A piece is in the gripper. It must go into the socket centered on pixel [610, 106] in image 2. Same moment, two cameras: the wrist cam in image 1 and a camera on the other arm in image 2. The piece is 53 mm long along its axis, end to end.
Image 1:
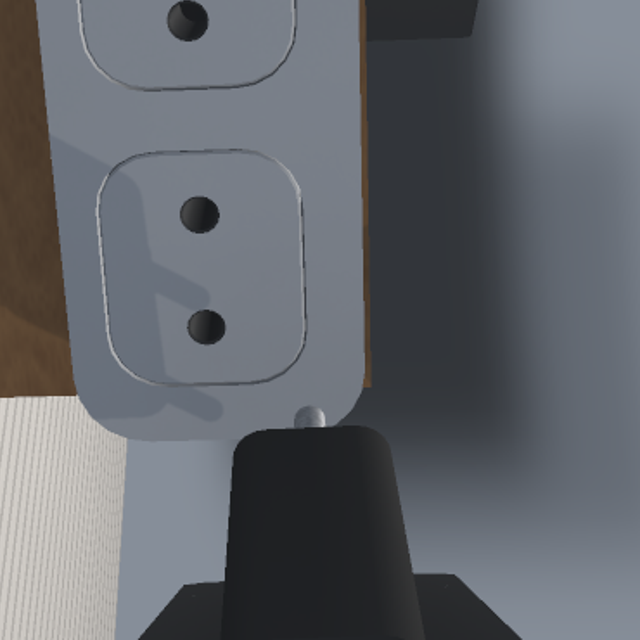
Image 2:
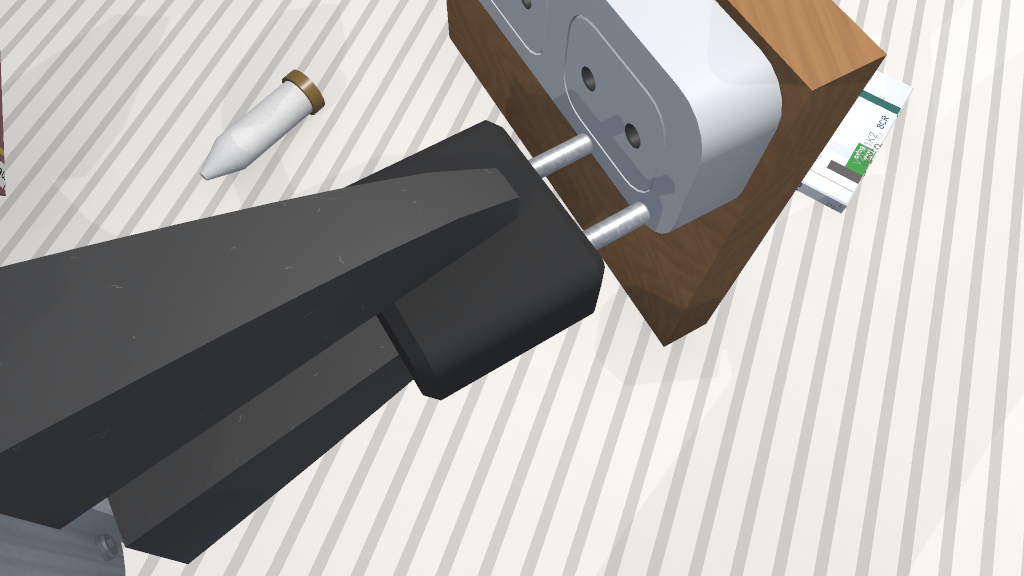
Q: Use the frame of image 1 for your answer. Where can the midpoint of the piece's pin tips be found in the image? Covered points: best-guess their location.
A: [312, 473]
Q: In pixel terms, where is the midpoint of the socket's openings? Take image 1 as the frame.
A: [203, 272]
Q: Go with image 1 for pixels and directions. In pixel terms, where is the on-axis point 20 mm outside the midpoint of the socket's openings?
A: [192, 330]
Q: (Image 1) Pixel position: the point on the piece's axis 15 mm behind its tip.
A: [316, 545]
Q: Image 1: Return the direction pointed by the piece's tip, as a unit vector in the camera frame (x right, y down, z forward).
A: [0.02, -0.29, 0.96]
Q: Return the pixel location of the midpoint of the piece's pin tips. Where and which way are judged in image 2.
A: [615, 175]
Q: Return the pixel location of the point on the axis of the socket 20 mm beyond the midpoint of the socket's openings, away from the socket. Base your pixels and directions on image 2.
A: [535, 140]
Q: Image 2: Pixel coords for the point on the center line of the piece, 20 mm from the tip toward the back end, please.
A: [529, 221]
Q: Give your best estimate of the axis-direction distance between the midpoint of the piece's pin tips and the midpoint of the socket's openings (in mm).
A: 17.2 mm
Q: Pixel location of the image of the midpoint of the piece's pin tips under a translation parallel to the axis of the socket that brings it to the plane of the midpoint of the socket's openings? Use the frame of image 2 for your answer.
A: [687, 141]
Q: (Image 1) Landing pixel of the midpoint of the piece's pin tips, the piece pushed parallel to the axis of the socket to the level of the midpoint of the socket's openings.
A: [309, 410]
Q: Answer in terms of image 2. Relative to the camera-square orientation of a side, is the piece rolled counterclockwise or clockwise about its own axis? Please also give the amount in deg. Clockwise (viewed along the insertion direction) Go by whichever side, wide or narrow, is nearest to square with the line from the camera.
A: Counterclockwise, 27°
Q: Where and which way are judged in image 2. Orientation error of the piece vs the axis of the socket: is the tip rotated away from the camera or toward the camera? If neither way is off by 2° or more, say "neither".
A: neither
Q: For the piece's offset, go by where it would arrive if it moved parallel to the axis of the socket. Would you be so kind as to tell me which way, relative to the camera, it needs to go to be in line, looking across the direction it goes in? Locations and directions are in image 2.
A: Away from the camera
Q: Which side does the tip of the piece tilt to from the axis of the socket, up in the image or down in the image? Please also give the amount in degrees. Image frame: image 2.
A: Up, 2°
